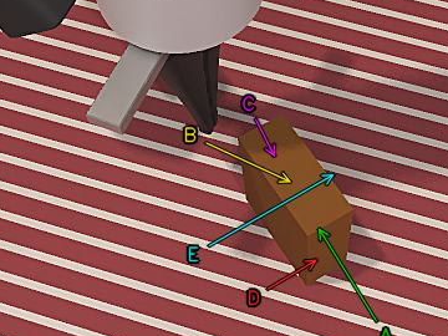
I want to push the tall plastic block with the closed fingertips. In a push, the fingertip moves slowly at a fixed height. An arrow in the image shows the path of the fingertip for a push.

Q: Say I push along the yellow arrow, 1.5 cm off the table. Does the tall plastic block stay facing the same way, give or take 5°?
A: No

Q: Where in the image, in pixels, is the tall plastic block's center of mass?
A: (294, 203)

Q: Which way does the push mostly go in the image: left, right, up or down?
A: right
